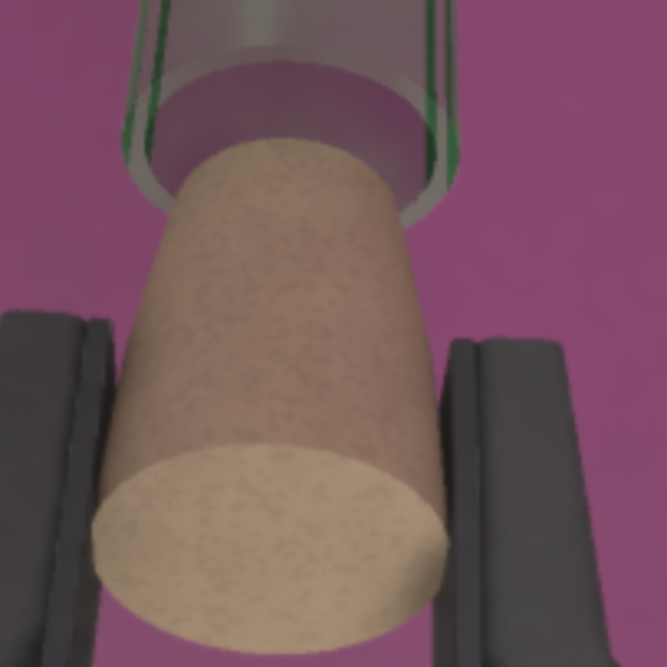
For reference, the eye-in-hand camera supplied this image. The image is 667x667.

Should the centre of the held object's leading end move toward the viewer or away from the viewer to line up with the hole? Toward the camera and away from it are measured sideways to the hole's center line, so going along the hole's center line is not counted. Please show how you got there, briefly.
Leading end at [286, 224], hole at [290, 156]
Gap along the axis ≈ 4.2 mm
Pushed straight in, it lands at [288, 180]
Its miss has a component of 24.1 px away from the viewer
Scale that way ≈ 7.83 px/mm
Offset = 24.1 / 7.83 = 3.1 mm
=> toward
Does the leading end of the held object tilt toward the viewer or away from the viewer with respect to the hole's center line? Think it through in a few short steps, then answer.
Leading end at [286, 224]
30 mm back along its center line: [269, 545]
If it were straight, that would be at [265, 590]
The difference has a component of 36.3 px toward the viewer
At about 6.1 px/mm, that's 36.3 / 6.1 = 6.0 mm
Its back end leans asin(6.0 / 30) = 12° that way, so its leading end points away from the viewer
=> away
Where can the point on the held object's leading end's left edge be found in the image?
[172, 218]
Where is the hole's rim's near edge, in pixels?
[295, 61]
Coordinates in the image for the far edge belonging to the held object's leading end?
[281, 303]
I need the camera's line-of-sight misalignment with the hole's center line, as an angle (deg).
53
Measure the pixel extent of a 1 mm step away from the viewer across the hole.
8.0
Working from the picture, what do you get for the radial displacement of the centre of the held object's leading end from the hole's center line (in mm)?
3.1
